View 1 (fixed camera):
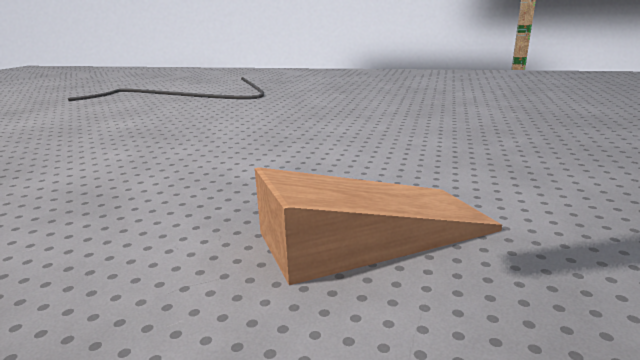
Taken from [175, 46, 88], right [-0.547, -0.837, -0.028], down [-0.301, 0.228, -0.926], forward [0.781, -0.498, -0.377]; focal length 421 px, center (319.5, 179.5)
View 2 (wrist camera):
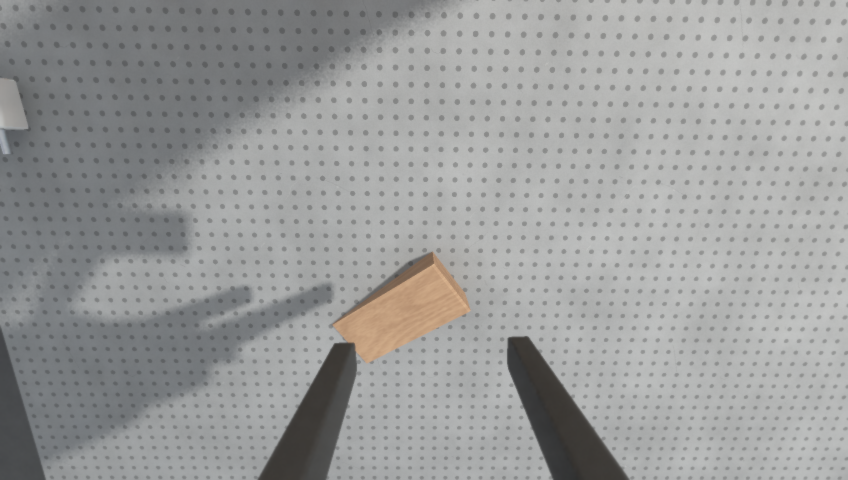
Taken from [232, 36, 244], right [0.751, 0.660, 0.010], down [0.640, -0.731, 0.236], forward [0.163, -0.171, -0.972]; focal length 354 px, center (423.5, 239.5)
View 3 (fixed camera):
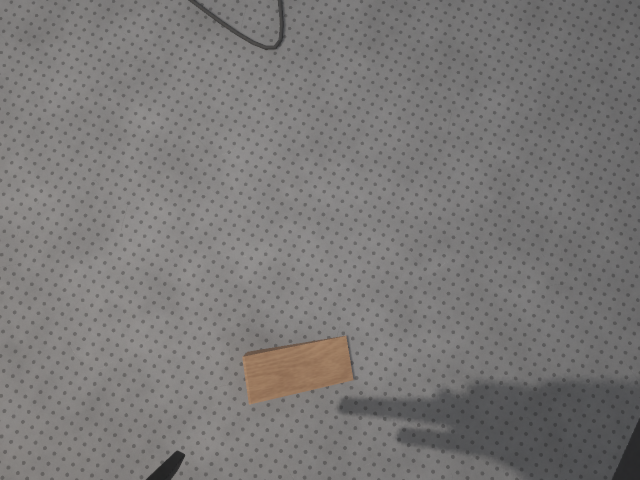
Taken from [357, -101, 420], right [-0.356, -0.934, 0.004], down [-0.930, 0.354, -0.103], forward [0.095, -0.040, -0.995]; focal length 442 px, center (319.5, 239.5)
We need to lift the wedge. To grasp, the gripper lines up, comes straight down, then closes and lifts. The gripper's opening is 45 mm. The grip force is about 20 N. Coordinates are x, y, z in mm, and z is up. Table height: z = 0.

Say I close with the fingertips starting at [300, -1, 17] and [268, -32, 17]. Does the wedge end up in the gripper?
No

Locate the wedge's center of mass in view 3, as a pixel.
[286, 369]
